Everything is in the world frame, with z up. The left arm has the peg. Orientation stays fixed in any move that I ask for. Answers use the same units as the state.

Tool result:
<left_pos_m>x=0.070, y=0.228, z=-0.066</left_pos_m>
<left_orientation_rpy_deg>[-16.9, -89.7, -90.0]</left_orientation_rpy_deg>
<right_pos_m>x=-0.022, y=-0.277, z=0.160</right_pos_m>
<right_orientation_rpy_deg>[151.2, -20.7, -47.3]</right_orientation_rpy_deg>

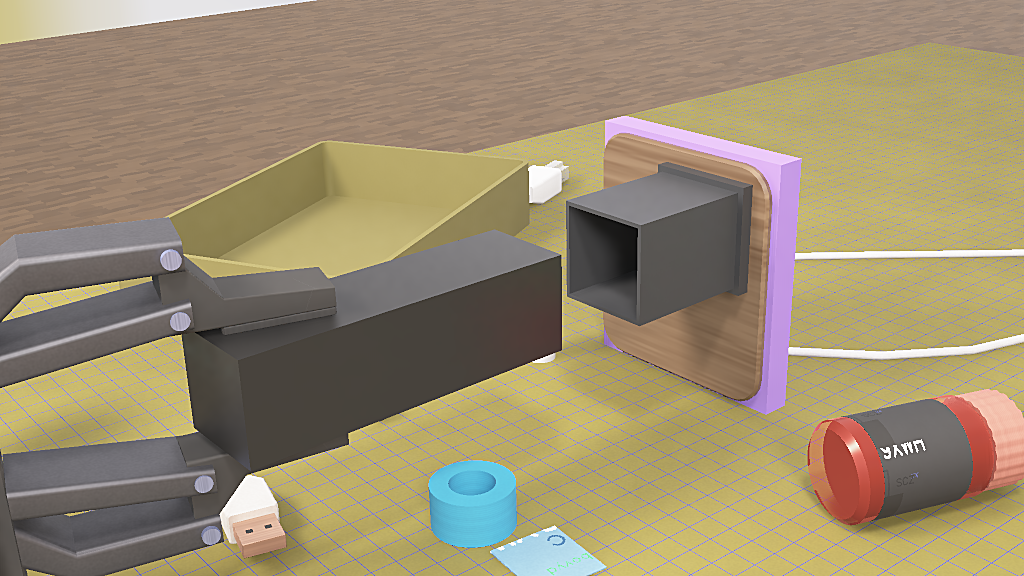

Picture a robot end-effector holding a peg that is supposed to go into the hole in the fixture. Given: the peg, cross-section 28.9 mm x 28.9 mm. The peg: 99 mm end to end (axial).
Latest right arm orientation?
[151.2, -20.7, -47.3]
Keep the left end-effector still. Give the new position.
x=0.070, y=0.228, z=-0.066
